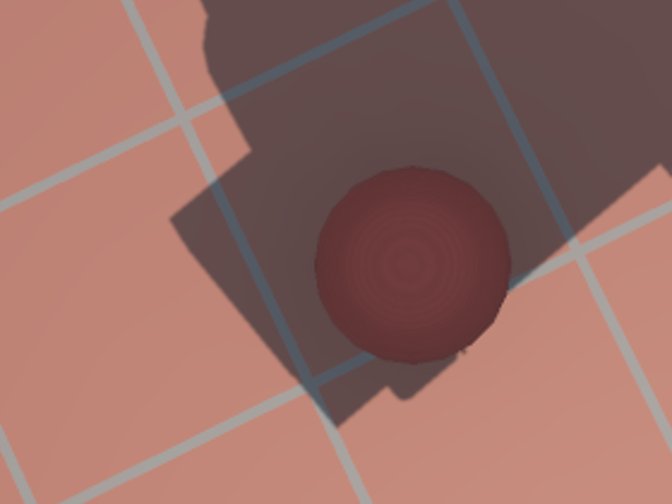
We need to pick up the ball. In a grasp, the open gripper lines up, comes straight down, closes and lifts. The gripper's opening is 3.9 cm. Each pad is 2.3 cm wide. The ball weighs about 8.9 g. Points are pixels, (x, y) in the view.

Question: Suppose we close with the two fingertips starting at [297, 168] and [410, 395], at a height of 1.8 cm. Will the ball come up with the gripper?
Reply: Yes
